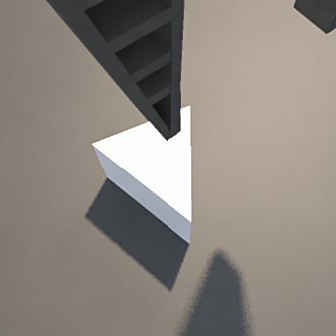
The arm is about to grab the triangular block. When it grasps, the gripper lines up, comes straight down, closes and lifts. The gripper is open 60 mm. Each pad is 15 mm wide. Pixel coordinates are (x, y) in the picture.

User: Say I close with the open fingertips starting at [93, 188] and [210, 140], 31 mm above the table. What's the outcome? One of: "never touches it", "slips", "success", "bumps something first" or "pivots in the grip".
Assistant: success
